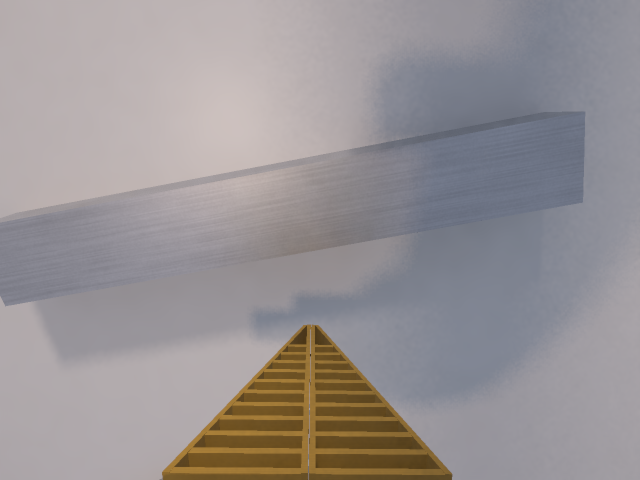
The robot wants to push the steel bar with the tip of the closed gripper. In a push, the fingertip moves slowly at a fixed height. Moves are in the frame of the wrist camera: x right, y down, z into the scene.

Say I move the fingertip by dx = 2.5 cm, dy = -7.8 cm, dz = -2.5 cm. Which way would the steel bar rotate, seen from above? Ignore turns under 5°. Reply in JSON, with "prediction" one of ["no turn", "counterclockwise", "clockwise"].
{"prediction": "counterclockwise"}

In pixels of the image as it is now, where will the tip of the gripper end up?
(373, 148)

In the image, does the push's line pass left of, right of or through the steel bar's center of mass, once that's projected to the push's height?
Right of it

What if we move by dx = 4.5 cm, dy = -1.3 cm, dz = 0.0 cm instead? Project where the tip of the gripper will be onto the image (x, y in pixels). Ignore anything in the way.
(412, 306)
